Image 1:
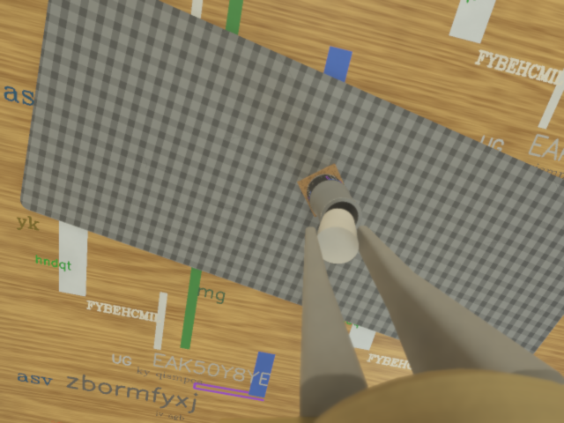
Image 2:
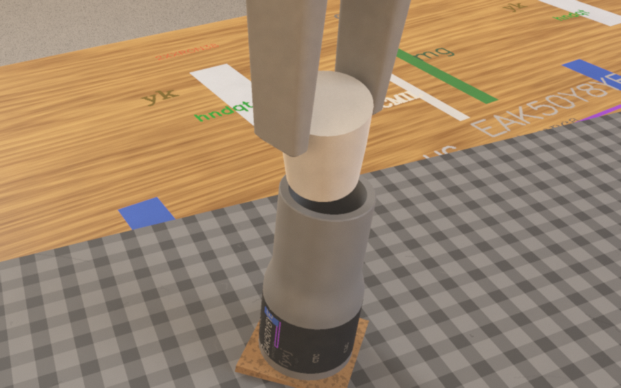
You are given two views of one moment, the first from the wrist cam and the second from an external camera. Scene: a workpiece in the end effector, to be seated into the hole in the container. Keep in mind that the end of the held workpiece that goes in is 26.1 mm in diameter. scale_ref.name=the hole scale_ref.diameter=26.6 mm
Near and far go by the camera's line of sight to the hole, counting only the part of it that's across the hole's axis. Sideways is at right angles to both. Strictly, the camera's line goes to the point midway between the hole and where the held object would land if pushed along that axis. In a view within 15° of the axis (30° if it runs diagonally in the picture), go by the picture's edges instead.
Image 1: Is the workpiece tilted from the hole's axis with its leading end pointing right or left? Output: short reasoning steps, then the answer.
Leading end at [337, 223]
30 mm back along its center line: [336, 245]
If it were straight, that would be at [348, 241]
The difference has a component of 12.2 px left
At about 1.58 px/mm, that's 12.2 / 1.58 = 7.7 mm
Its back end leans asin(7.7 / 30) = 15° that way, so its leading end points right
So: right
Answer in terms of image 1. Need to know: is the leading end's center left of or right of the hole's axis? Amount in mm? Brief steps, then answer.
Leading end at [337, 223], hole at [341, 217]
Gap along the axis ≈ 9.1 mm
Pushed straight in, it lands at [335, 218]
Its miss has a component of 5.6 px left
Scale that way ≈ 1.31 px/mm
Offset = 5.6 / 1.31 = 4.3 mm
So: 4.3 mm left
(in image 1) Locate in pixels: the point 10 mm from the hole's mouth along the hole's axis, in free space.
[344, 222]
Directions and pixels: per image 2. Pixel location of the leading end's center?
[322, 173]
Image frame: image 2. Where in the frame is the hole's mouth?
[327, 190]
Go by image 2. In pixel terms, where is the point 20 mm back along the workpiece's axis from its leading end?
[324, 129]
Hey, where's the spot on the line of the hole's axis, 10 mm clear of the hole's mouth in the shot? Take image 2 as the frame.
[331, 165]
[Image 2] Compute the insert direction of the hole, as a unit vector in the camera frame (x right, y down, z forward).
[-0.10, 0.80, 0.59]
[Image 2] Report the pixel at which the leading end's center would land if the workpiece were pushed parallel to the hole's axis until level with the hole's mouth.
[319, 196]
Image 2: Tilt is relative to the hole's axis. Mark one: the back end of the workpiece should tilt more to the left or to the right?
right
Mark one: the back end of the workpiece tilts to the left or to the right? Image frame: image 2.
left
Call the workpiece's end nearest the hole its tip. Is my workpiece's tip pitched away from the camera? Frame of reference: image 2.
Yes.
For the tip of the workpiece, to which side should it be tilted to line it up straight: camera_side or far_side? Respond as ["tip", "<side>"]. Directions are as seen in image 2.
["tip", "camera_side"]
